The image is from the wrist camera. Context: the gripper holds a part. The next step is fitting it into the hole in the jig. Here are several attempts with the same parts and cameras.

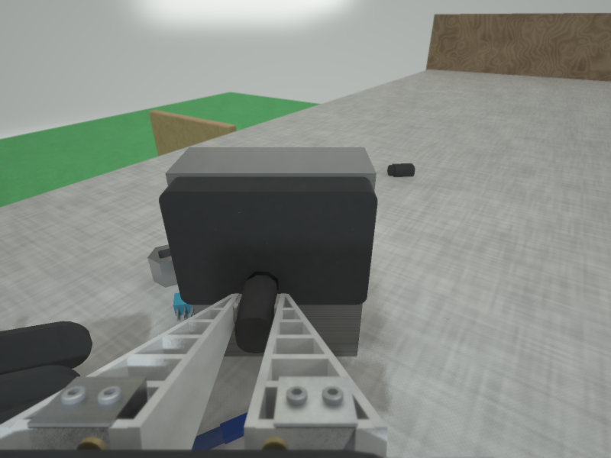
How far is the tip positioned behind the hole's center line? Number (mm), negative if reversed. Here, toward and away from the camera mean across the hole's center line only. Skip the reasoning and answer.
0.0
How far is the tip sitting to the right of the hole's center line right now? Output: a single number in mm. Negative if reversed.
0.0
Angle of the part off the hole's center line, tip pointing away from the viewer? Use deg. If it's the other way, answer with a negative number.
0

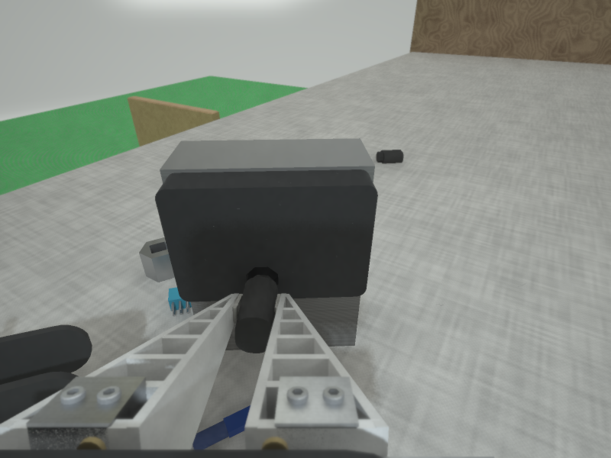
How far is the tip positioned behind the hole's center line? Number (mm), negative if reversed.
2.6
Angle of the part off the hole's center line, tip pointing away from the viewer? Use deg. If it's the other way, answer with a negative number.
2

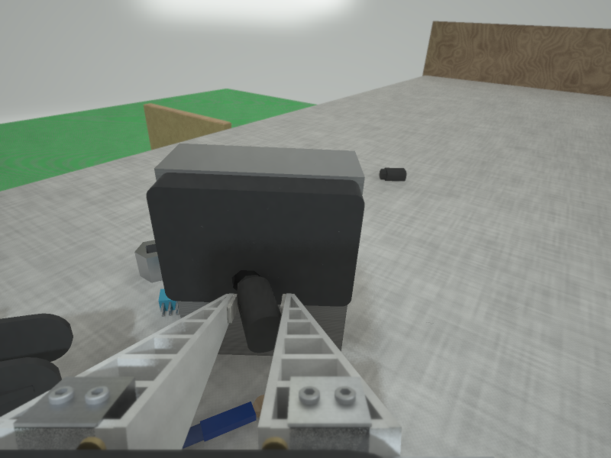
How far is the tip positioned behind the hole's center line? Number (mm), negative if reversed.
-0.5
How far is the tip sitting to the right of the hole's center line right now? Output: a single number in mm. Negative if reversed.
1.8

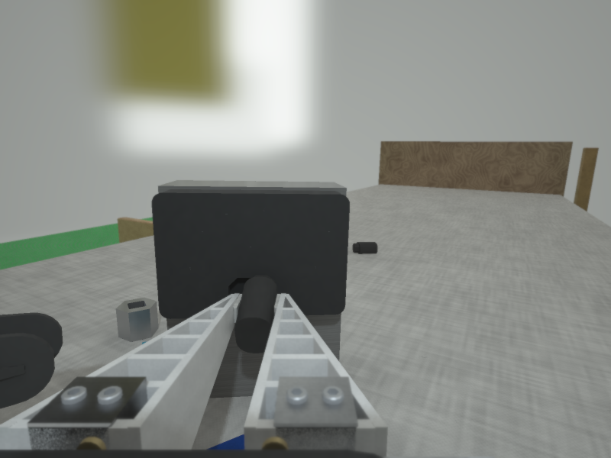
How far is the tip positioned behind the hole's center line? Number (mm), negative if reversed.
-6.8
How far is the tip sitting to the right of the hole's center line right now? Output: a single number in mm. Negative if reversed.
9.2
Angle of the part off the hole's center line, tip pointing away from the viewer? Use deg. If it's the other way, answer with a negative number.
-19

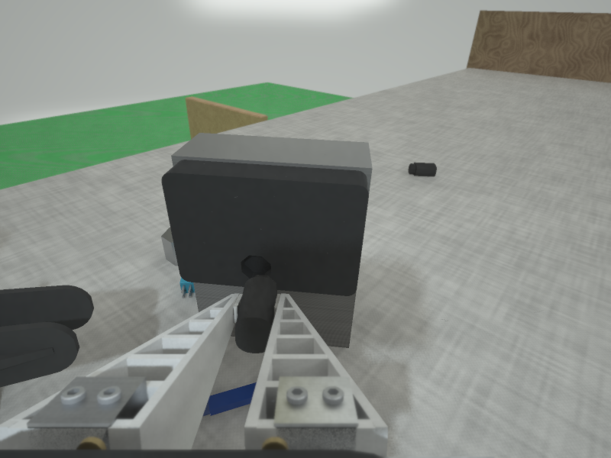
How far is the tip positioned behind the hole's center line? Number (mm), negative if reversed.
0.6
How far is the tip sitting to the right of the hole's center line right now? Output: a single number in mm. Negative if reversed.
6.1
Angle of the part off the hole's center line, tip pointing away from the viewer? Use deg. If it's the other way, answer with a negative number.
3

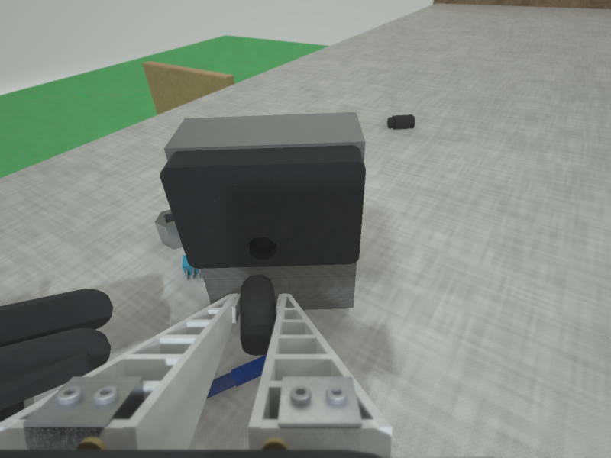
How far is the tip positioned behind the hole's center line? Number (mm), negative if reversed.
2.9
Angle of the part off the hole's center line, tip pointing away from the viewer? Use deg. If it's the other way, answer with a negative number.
2

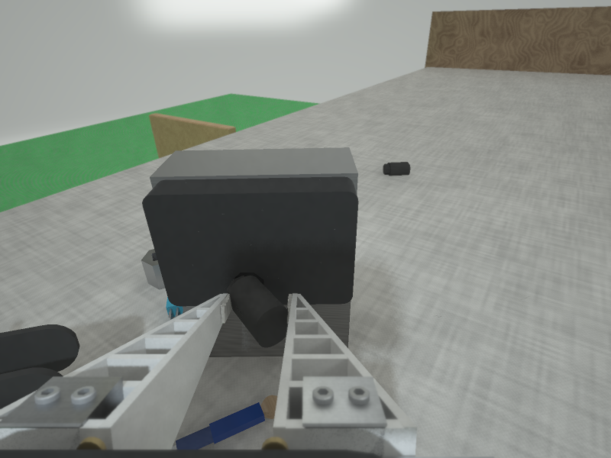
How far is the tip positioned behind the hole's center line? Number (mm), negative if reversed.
-0.2
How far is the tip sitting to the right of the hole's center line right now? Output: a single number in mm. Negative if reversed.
-4.1
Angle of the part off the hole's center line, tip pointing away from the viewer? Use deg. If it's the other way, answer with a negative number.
12
